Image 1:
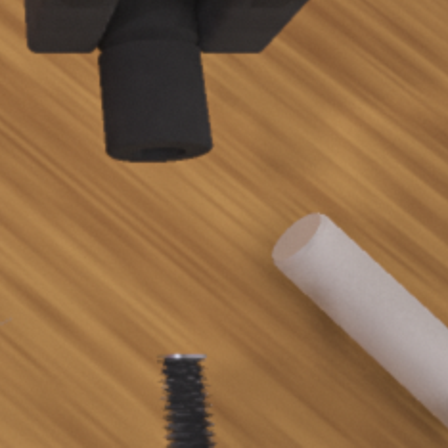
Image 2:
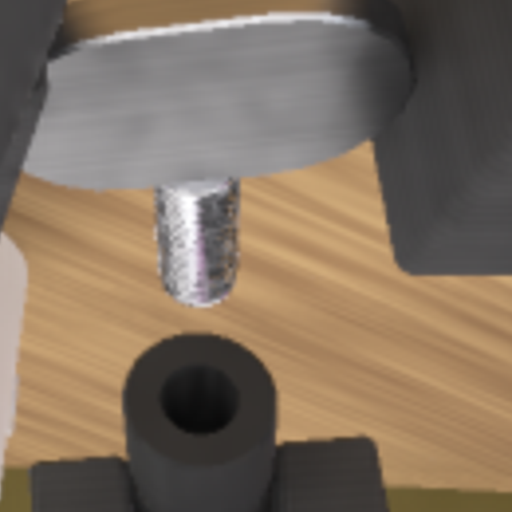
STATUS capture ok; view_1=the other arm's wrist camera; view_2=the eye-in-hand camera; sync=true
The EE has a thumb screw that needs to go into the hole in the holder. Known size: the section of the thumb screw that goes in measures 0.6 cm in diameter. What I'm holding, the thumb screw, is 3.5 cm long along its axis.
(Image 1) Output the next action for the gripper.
It's lined up and straight, so push it straight in.
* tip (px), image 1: (181, 353)
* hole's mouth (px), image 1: (159, 153)
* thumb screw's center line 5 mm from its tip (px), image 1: (186, 401)
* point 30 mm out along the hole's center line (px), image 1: (187, 415)
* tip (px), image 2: (197, 273)
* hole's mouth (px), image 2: (199, 399)
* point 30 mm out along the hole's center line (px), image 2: (197, 233)
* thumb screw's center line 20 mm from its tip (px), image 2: (196, 136)
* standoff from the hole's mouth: 24 mm
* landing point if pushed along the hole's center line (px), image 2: (199, 399)
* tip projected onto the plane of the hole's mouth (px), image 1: (159, 153)
